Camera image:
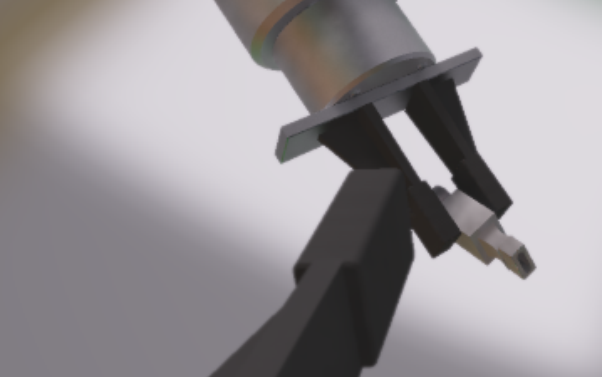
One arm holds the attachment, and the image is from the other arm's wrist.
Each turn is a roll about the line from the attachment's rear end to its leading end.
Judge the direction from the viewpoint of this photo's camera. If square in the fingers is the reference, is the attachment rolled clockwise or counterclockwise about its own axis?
counterclockwise
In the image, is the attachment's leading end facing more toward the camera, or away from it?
toward
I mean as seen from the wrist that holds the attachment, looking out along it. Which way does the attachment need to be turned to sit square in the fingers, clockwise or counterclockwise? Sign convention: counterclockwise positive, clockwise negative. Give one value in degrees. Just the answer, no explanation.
18
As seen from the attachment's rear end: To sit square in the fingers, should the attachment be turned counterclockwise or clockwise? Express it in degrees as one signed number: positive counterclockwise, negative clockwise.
18
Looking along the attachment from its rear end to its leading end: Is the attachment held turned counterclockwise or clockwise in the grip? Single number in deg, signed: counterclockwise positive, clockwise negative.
-18
